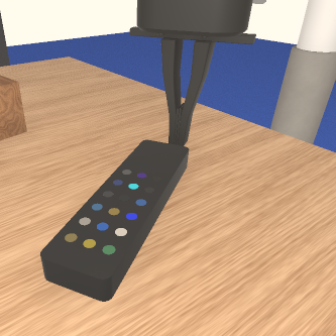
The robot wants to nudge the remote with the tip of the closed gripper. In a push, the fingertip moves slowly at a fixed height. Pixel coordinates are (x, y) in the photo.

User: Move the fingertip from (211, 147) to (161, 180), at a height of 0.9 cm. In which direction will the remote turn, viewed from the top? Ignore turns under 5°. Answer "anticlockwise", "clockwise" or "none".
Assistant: anticlockwise
